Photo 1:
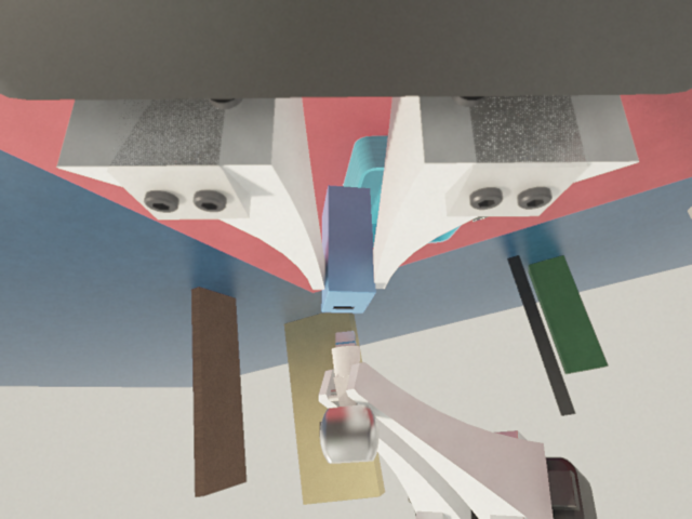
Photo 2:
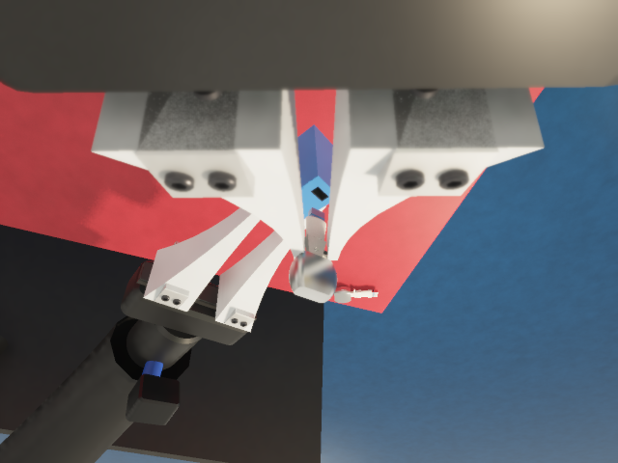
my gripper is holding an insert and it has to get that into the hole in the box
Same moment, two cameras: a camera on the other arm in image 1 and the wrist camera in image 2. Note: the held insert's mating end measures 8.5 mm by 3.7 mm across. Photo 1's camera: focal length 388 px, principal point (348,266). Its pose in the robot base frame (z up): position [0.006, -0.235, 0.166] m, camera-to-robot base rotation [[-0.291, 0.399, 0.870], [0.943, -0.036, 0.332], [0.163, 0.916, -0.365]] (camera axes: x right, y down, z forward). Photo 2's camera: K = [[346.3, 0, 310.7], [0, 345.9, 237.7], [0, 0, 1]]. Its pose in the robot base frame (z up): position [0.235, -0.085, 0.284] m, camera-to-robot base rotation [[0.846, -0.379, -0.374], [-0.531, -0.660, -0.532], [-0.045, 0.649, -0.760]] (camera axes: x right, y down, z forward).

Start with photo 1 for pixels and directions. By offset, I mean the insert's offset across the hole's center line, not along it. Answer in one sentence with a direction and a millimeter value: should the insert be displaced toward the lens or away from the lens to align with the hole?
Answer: It should be displaced 3 mm away from the lens.
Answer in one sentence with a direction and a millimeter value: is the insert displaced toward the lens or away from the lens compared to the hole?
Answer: It is displaced 3 mm toward the lens.
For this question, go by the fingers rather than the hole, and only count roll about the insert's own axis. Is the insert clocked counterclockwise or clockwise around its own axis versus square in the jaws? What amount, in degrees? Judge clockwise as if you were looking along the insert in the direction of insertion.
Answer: 32 deg clockwise
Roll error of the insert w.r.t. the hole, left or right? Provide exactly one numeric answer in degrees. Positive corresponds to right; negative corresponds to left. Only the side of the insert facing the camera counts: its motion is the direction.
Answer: -19
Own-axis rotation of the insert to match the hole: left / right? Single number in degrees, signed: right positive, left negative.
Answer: 19
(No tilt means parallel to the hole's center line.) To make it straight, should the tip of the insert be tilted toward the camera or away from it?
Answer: The tip should be tilted 6° toward the camera.
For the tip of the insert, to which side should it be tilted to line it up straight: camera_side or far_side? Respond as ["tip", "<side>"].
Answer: ["tip", "camera_side"]
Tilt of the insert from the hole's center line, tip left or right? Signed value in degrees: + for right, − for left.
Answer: -1
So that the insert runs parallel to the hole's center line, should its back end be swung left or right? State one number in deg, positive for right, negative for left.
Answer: -1
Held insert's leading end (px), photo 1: (345,333)
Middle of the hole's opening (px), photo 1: (343,307)
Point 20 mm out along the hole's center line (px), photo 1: (344,350)
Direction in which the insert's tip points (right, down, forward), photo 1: [-0.04, -0.87, 0.50]
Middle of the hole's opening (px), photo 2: (319,194)
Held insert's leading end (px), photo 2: (316,211)
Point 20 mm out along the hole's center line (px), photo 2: (321,218)
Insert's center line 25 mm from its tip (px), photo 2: (314,247)
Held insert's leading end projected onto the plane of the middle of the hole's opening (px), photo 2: (315,196)
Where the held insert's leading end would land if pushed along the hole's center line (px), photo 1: (344,305)
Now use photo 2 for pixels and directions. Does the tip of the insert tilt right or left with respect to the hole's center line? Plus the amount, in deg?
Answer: 5 deg right
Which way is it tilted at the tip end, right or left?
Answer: right
